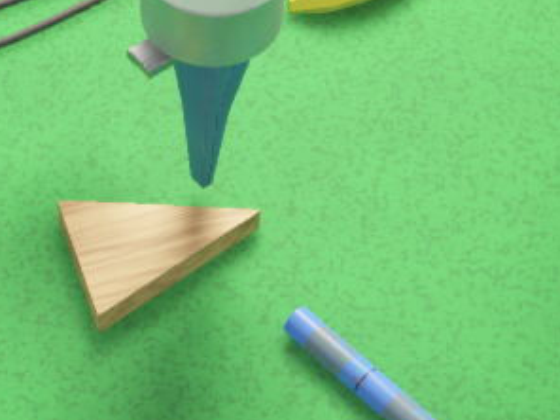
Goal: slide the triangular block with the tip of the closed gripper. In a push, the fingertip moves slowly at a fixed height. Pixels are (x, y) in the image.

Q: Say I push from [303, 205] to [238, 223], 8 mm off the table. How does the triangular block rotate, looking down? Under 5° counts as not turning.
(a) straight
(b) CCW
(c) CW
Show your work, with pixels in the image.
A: In the image, it goes mostly left.
The center of mass is at [139, 249].
The push's line passes through the center of mass.
Pushing left, through the center of mass, slides it with almost no turn.
Answer: a
